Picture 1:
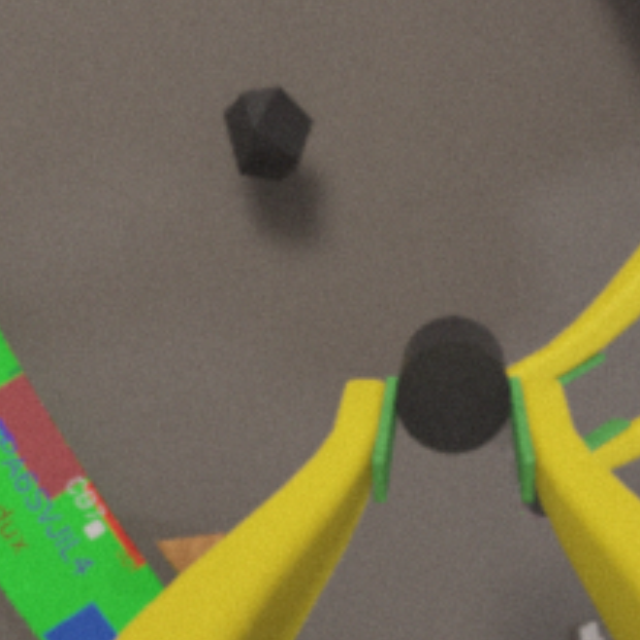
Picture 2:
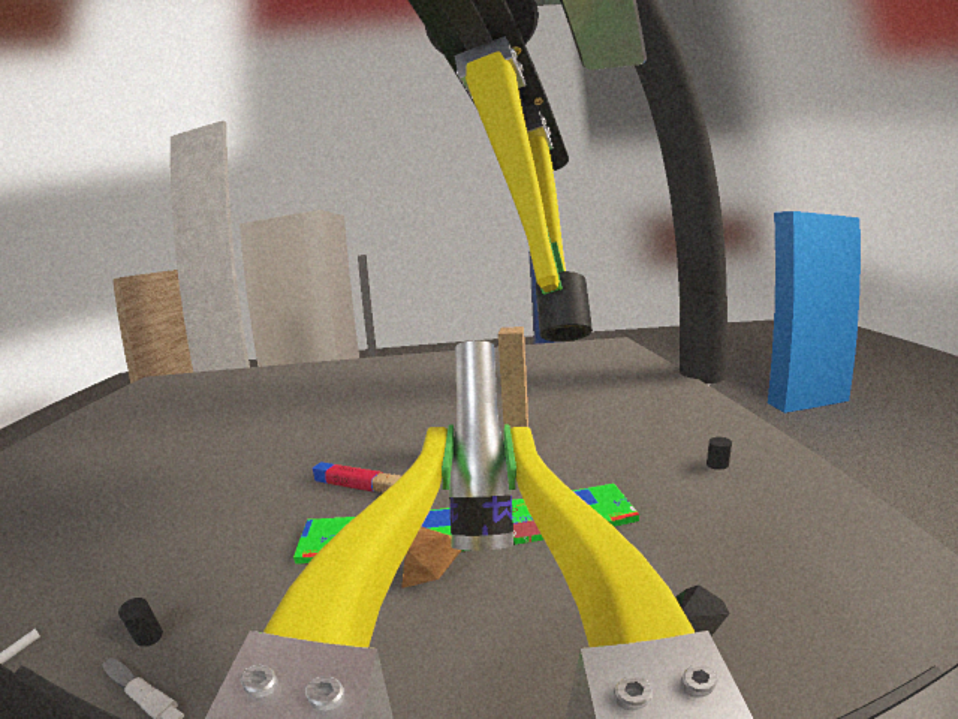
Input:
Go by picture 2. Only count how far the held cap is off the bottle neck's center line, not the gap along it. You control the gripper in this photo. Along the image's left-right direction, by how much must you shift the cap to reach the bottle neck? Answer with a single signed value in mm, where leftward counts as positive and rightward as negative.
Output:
+29.2 mm

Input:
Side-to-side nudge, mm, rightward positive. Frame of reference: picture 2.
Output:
-29.2 mm

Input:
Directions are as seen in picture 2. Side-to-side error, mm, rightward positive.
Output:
29.2 mm

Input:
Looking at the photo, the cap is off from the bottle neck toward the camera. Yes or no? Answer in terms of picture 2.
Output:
No

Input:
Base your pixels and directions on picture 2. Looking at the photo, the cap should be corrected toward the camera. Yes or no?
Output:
Yes

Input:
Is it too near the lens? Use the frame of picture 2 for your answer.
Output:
No
